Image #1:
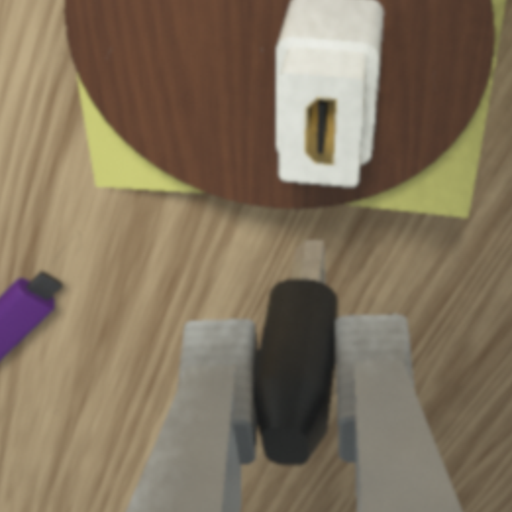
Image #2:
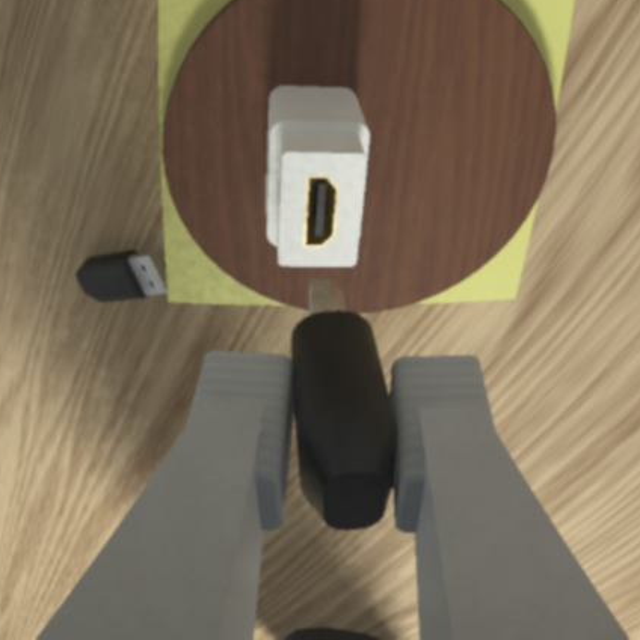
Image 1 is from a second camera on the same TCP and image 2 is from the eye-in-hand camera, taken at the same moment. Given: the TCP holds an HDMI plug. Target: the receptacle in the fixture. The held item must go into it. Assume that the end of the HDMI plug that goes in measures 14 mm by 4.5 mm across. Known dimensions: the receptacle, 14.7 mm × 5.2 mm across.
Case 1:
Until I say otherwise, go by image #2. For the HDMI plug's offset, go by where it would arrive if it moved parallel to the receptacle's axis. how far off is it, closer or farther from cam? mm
closer, 3 mm
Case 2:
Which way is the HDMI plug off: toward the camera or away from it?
Toward the camera, 3 mm.
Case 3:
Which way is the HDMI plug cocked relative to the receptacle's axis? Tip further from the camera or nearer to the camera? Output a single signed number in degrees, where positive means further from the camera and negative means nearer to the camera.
4
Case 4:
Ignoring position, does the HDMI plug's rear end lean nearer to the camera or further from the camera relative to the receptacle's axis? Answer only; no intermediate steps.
nearer
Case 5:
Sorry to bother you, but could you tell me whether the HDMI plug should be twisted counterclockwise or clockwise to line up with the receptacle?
Clockwise
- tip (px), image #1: (311, 269)
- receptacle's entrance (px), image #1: (320, 131)
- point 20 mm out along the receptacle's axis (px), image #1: (308, 196)
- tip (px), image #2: (325, 319)
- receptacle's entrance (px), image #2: (320, 212)
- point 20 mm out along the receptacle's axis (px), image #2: (331, 274)
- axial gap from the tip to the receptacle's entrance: 35 mm
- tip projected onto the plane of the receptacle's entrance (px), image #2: (309, 199)
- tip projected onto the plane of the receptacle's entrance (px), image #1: (332, 144)
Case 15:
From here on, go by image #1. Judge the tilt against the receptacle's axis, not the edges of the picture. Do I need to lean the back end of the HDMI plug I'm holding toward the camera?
Yes.
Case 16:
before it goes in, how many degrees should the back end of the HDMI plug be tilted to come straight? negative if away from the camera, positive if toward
+4°
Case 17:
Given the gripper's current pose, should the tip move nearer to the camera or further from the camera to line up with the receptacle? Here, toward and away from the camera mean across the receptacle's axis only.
nearer
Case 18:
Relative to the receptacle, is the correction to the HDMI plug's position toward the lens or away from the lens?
Toward the lens
